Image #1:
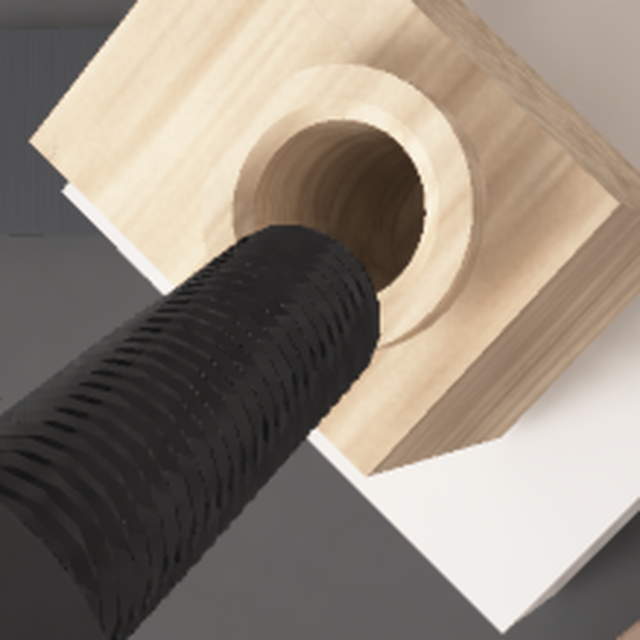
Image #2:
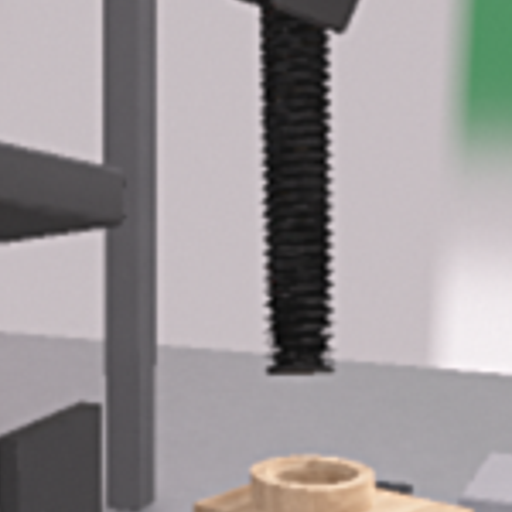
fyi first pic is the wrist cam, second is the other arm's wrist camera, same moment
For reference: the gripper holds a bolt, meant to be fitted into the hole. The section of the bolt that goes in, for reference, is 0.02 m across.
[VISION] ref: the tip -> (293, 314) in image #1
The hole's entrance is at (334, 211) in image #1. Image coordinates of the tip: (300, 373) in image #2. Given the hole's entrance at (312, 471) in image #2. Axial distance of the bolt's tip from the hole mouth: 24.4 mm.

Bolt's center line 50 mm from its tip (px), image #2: (297, 189)
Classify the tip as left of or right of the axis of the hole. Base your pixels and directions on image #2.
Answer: Left
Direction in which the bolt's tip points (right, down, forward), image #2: [0.02, 1.00, 0.00]
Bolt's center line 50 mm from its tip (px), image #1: (139, 455)
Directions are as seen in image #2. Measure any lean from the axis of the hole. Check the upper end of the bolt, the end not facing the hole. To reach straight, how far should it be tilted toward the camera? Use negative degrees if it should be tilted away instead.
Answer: 13.4°
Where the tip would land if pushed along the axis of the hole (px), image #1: (352, 313)
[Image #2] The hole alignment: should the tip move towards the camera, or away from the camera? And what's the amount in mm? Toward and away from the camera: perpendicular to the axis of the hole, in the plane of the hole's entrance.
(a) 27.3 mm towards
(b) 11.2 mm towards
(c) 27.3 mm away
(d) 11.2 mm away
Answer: b
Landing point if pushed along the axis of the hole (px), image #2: (297, 460)
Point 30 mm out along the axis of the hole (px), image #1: (256, 199)
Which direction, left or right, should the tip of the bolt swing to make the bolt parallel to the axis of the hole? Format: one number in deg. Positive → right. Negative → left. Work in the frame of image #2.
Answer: -2.7
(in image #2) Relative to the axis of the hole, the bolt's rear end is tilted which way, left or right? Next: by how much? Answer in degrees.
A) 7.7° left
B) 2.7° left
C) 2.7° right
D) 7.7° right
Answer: B
